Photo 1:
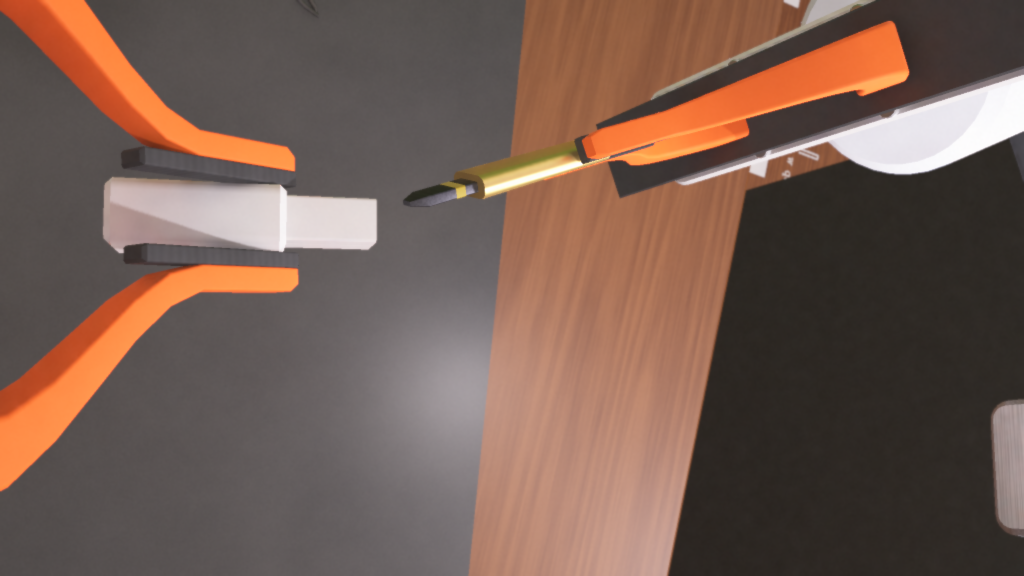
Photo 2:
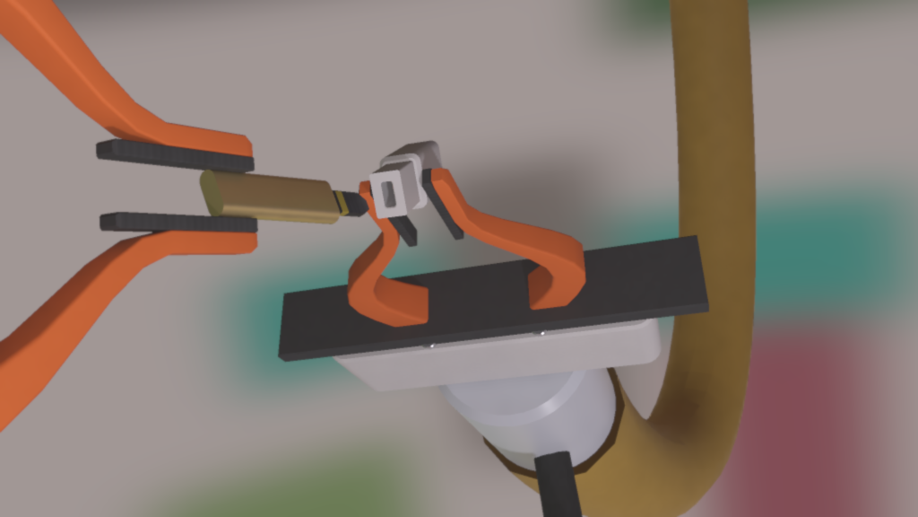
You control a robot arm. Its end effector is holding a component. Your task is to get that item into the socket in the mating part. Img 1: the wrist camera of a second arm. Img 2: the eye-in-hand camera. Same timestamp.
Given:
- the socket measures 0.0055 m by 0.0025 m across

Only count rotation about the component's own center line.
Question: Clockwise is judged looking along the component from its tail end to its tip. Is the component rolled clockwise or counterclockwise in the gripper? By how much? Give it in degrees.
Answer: Counterclockwise, 20.8°

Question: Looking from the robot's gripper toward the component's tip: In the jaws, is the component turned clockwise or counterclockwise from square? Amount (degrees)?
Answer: Counterclockwise, 20.8°

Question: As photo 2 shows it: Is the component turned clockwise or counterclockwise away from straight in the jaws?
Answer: Counterclockwise

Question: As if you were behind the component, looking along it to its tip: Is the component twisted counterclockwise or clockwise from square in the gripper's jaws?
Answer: Counterclockwise

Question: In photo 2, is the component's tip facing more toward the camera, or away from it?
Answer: Away
